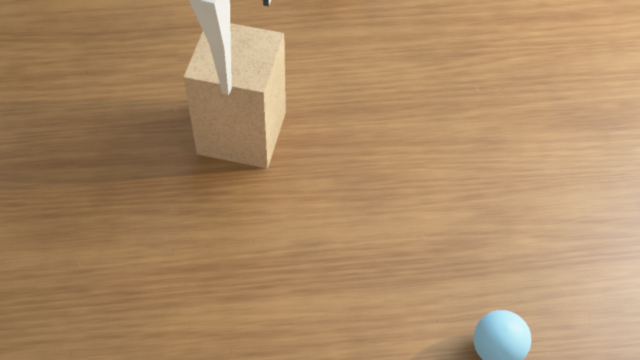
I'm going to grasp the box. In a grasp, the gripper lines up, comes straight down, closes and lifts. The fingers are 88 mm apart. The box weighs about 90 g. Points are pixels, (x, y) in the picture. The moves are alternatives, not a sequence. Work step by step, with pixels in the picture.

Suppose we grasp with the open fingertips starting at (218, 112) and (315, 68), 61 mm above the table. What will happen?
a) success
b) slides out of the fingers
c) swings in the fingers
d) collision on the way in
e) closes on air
Way in: a finger hits the box at (215, 83).
Answer: d

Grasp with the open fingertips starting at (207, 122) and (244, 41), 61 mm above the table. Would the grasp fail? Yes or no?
Way in: clear.
The fingers overlap it by 36 mm from their tips.
Width at the pads: 60 mm
Once gripped, the pads press on it head-on.
Weight: about 90 g
Center of mass: (238, 96), 10 mm horizontally from the middle of where it's gripped
The pads can hold that.
Answer: No

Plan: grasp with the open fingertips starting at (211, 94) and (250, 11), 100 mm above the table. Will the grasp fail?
Way in: clear.
Between the pads: nothing. They close 2 mm short of it.
Answer: Yes
